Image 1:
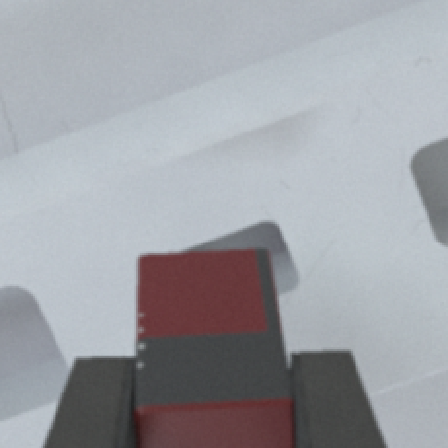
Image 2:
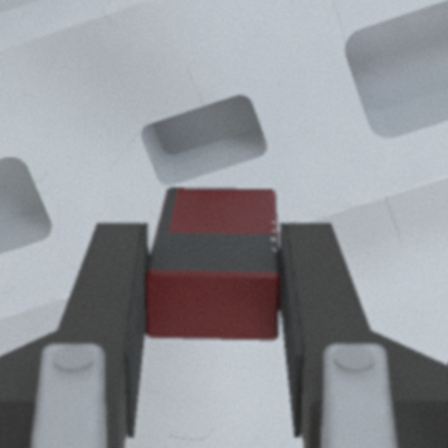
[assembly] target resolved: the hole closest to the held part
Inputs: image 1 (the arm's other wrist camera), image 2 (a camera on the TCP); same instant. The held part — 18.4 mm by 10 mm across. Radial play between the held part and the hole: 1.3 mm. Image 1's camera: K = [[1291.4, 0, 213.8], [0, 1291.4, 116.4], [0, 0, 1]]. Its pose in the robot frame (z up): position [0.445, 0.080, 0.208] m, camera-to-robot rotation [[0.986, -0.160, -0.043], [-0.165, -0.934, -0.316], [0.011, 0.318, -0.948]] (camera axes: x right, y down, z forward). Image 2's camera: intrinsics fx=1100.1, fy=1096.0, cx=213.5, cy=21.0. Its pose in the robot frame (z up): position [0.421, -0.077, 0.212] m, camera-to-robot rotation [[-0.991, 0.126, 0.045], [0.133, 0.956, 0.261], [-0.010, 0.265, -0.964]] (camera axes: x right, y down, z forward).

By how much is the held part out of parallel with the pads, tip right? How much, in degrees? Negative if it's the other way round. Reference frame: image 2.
2.4
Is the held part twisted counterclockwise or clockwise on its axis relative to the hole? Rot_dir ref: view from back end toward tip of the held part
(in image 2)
Clockwise
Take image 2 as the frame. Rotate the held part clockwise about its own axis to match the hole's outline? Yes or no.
No
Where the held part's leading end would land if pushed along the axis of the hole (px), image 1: (204, 233)
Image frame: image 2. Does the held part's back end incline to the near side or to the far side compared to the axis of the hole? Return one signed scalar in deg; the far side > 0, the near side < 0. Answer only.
-5.2
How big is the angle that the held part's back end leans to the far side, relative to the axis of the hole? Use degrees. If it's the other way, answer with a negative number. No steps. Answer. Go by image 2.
-5.2
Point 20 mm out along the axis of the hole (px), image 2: (202, 186)
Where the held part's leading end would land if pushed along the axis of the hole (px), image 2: (221, 176)
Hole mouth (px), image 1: (225, 275)
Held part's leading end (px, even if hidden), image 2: (221, 215)
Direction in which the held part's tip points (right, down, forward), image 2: [0.04, -0.18, 0.98]
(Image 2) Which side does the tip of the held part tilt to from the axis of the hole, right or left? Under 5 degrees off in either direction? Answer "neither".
neither
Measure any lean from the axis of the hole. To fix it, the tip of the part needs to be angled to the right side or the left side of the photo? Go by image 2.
It needs to be angled to the left side.
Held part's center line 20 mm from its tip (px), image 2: (216, 262)
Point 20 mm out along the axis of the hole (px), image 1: (228, 337)
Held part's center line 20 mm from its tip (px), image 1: (210, 362)
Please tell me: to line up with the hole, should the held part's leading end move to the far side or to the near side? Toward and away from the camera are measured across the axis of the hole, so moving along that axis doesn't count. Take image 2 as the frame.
Near side
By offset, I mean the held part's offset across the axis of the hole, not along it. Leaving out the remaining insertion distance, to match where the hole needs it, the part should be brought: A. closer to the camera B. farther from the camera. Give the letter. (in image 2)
A
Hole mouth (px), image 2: (204, 140)
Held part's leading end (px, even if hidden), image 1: (204, 280)
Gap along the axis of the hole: 16.0 mm
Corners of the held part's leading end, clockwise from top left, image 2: (169, 189), (273, 190), (272, 241), (169, 239)
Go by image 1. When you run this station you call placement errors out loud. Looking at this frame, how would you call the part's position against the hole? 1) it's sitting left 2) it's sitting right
1
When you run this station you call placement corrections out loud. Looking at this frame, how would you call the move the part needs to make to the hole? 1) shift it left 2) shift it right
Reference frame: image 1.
2
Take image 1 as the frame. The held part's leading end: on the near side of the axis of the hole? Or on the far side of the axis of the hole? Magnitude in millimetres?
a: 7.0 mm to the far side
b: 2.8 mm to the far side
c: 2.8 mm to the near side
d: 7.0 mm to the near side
d
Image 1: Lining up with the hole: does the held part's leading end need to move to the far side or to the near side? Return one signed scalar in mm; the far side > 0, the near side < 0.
7.0
